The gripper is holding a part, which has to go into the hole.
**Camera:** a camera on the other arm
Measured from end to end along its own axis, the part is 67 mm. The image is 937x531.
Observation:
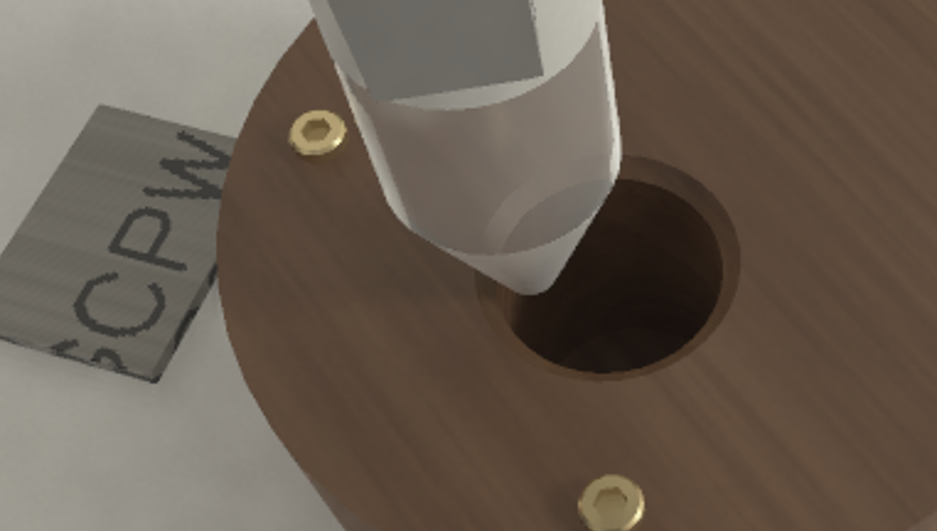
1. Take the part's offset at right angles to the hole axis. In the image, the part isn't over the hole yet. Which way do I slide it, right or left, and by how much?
Right, 6.7 mm
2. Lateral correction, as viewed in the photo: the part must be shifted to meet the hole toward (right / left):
Right
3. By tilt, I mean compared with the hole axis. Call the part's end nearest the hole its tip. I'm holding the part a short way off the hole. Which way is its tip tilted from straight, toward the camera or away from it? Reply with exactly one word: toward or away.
toward
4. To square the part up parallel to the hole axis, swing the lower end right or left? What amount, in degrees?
1° right
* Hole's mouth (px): [607, 262]
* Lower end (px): [530, 272]
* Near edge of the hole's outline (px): [631, 361]
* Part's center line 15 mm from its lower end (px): [504, 168]
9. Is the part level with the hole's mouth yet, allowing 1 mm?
Yes
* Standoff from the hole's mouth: 0.02 cm
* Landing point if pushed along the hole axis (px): [531, 273]
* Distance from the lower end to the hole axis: 0.68 cm
